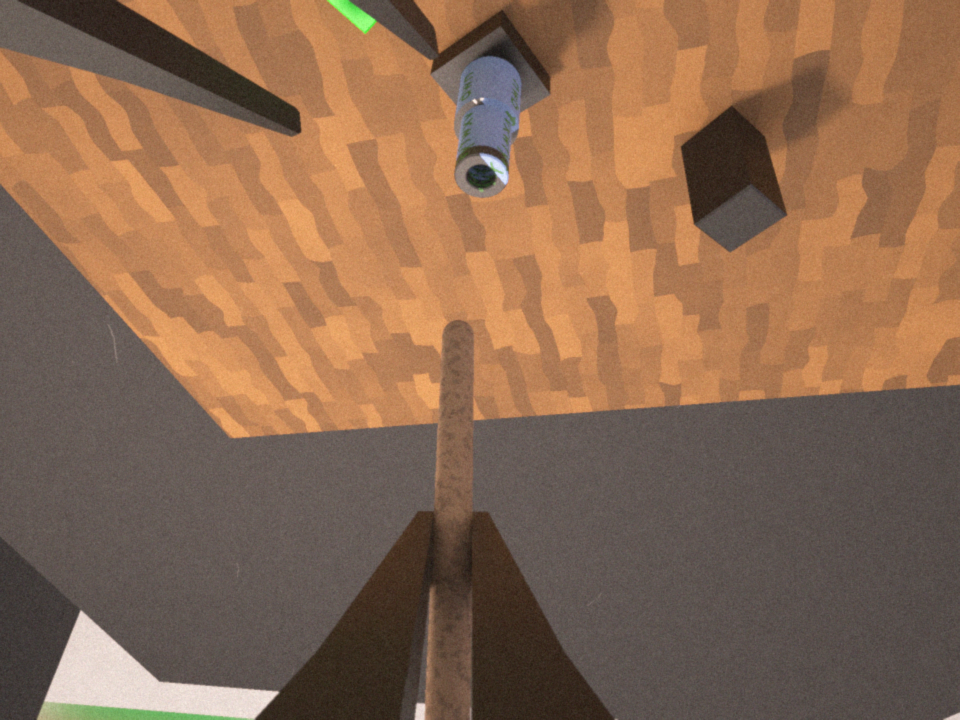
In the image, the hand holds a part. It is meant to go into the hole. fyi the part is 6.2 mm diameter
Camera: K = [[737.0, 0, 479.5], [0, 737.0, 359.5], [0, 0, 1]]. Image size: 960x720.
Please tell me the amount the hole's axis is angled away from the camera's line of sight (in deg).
38.1°
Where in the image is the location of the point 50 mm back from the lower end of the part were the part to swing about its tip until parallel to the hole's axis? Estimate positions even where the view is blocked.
x=430, y=571
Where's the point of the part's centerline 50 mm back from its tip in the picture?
x=451, y=571
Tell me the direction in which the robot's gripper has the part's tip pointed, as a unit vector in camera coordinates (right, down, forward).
[0.00, -0.78, 0.62]
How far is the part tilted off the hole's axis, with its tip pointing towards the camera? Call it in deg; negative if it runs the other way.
-0.7
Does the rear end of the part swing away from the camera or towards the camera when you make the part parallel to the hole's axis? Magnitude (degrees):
away, 0.7°
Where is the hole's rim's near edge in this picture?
x=482, y=165
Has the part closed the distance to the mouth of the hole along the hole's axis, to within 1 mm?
no
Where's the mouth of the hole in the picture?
x=481, y=177
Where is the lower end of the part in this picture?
x=458, y=324
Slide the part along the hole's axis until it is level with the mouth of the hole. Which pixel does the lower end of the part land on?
x=479, y=132
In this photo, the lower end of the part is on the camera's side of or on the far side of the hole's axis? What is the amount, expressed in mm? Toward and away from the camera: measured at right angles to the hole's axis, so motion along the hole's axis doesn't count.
camera's side, 13.4 mm
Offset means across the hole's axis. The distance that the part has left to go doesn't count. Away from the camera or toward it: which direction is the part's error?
Toward the camera.
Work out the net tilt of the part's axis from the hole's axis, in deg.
3.6°
